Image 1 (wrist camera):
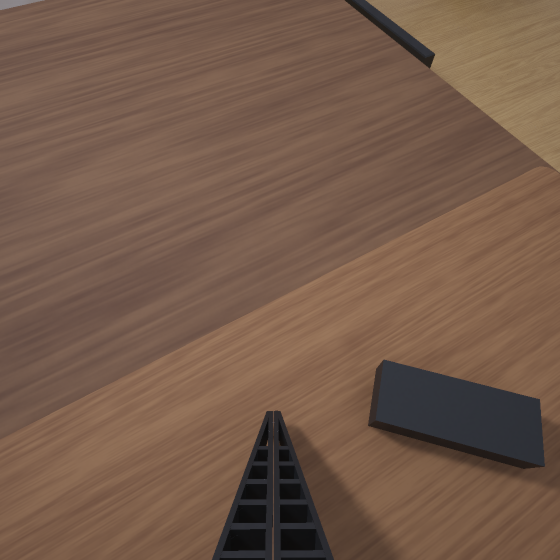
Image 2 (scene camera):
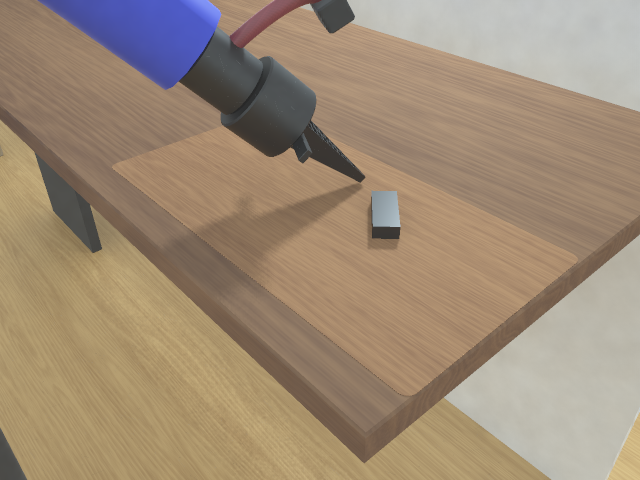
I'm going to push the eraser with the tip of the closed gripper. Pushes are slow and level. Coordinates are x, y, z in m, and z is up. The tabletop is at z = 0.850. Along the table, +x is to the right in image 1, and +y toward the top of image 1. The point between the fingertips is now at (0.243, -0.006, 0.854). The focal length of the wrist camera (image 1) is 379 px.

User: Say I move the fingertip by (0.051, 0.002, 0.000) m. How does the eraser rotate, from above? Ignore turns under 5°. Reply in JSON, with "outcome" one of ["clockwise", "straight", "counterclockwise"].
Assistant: {"outcome": "straight"}

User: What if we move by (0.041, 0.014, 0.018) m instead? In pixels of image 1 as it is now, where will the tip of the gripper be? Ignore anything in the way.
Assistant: (387, 371)
